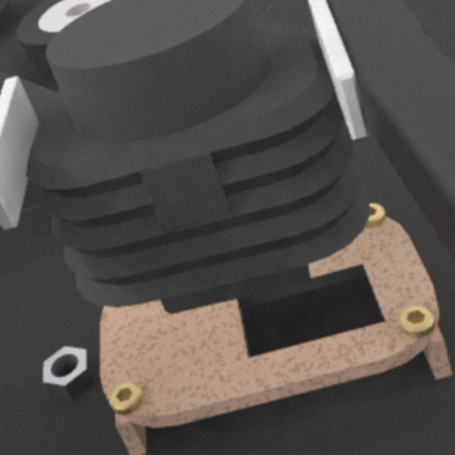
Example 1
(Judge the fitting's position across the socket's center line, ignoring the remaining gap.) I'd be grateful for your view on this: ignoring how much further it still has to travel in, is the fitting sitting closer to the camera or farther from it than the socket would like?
closer
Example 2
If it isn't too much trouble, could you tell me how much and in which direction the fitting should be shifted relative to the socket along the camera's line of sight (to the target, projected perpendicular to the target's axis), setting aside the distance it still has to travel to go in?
4 mm away from the camera
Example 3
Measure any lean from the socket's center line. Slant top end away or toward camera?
toward
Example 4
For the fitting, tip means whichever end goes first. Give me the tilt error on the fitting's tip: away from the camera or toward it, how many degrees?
Toward the camera, 4°
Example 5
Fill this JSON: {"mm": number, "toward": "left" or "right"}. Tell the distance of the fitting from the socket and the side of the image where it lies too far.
{"mm": 10, "toward": "left"}
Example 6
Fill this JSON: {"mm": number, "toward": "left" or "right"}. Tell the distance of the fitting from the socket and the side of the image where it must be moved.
{"mm": 10, "toward": "right"}
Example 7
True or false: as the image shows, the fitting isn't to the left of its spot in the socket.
False
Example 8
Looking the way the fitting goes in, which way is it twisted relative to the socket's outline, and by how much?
Clockwise, 4°
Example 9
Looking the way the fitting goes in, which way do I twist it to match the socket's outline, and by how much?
Counterclockwise, 4°
